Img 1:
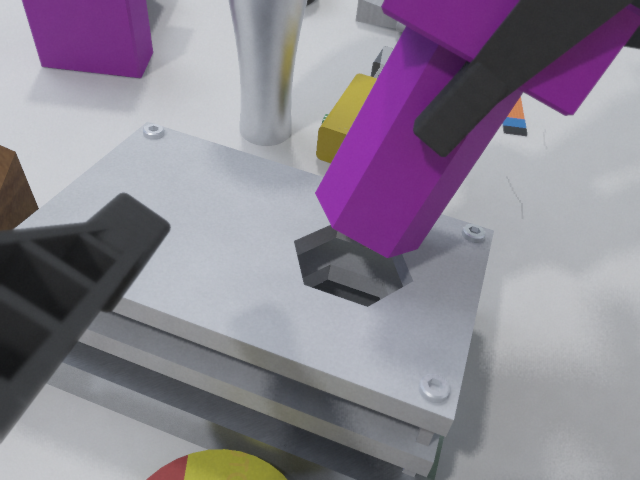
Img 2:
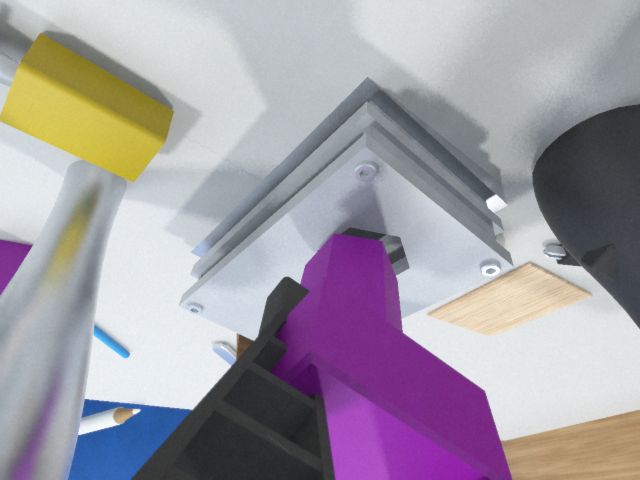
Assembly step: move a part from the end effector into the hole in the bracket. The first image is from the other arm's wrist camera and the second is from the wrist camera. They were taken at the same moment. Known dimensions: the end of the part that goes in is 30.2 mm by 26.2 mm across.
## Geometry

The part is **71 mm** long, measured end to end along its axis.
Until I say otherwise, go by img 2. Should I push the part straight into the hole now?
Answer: No. Tilt the part's back end 20.4 deg away from the viewer, pivoting on its tip. Twist it 4.9 deg clockwise, as seen from its back end. Shift the part 4.0 mm to the right and 4.2 mm away from the viewer. Then slide it straight in.
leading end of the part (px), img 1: [366, 221]
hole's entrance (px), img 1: [352, 260]
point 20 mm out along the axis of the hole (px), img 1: [366, 199]
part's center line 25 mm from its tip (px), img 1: [416, 139]
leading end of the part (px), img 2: [351, 272]
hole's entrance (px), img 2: [363, 259]
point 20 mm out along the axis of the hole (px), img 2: [362, 308]
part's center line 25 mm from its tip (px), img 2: [347, 321]
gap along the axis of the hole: 9.2 mm
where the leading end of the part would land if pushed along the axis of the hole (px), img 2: [352, 251]
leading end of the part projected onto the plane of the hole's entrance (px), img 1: [360, 248]
